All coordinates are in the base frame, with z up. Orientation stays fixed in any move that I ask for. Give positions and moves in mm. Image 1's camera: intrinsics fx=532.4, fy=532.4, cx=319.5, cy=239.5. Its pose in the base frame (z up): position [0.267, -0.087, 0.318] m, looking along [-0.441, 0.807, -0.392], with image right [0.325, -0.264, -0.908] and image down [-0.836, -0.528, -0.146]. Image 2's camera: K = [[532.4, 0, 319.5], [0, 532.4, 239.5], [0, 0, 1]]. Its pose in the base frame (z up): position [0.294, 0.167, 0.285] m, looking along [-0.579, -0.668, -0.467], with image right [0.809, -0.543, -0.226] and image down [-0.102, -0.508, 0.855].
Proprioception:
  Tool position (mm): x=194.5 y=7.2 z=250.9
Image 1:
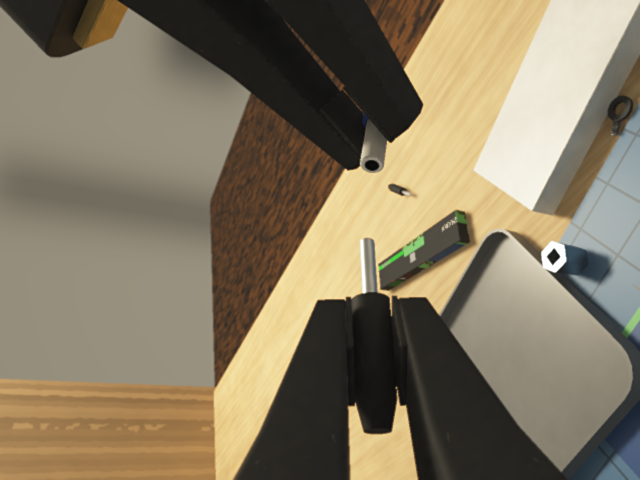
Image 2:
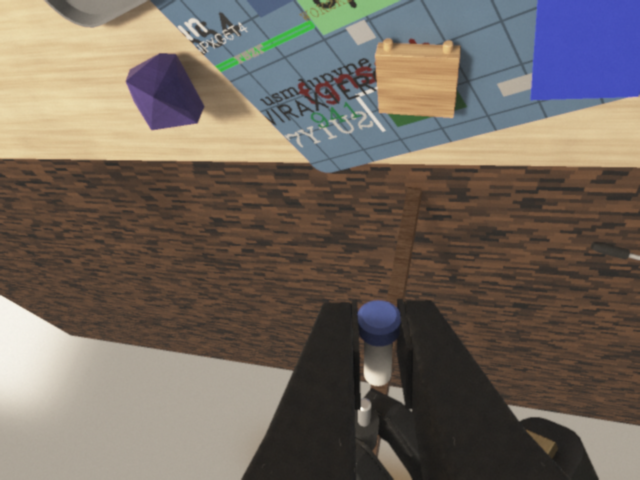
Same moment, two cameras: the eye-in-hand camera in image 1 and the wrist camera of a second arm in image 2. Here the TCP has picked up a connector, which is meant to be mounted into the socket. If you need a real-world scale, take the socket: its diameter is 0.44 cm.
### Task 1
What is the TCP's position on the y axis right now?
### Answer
7.2
